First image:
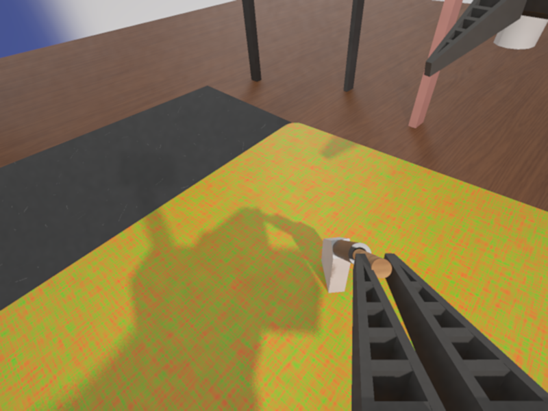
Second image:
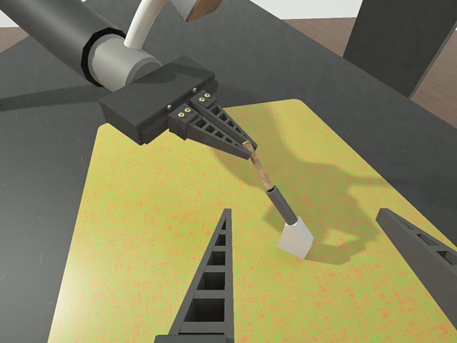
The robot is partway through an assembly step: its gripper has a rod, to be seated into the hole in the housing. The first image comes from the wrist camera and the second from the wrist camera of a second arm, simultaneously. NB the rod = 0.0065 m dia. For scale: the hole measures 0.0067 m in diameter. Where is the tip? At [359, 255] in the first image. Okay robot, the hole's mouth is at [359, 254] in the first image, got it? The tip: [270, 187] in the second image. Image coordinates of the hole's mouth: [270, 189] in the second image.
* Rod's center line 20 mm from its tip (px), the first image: [366, 259]
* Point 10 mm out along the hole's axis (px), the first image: [366, 256]
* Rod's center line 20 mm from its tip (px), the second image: [260, 169]
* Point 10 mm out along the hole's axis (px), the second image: [265, 181]
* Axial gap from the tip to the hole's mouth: 1.7 mm
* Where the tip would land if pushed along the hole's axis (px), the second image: [270, 189]
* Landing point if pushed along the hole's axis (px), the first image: [358, 255]

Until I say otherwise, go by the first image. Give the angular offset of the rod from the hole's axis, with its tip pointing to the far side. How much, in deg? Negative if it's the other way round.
7.3

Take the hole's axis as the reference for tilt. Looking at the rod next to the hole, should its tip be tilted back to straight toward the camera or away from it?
Its tip should be tilted back toward the camera.
